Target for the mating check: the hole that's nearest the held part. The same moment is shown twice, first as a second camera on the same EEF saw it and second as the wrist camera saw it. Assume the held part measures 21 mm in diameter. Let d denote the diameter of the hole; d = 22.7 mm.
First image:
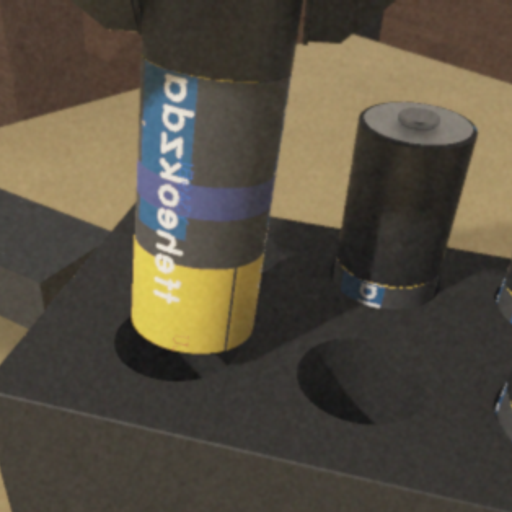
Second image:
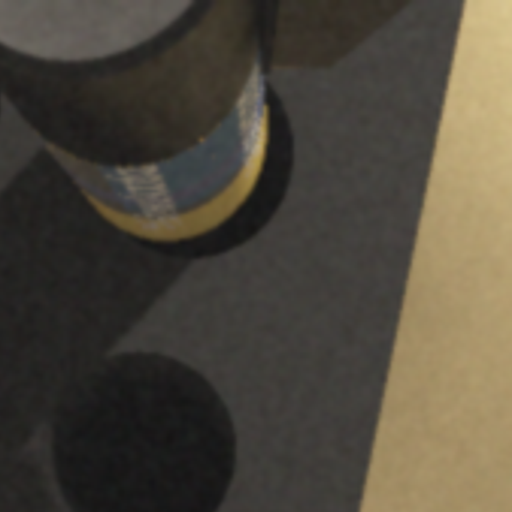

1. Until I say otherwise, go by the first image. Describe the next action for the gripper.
Tilt the held part's top 4.6 degrees left and 4.8 degrees towards the camera, pivoting on its tip. Move the held part 3 mm left and 1 mm away from the camera. Then guide it straight in.

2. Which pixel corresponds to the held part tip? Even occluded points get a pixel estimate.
(192, 320)

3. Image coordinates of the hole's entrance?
(177, 339)

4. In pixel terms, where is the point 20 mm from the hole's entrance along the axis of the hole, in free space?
(176, 241)

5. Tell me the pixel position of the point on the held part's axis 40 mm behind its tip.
(215, 78)

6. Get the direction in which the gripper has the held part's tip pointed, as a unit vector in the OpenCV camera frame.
[-0.12, 0.79, 0.60]

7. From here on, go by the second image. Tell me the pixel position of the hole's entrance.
(192, 154)

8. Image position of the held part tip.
(167, 138)

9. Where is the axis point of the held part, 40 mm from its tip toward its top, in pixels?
(128, 32)

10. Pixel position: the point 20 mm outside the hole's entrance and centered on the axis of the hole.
(195, 92)

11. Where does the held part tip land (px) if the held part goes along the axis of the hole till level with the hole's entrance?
(168, 151)

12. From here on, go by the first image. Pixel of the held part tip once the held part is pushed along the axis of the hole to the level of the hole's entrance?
(192, 342)

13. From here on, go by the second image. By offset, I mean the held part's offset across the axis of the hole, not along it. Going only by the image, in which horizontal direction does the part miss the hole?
Leftward

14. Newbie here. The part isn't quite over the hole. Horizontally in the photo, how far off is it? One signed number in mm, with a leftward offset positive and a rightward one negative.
+3 mm

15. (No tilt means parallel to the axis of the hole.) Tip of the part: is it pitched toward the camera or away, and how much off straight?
Away, 5.5°

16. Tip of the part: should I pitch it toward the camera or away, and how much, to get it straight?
Toward, 5.5°

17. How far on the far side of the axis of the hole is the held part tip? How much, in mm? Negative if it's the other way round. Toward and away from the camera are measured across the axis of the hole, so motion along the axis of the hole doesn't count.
0
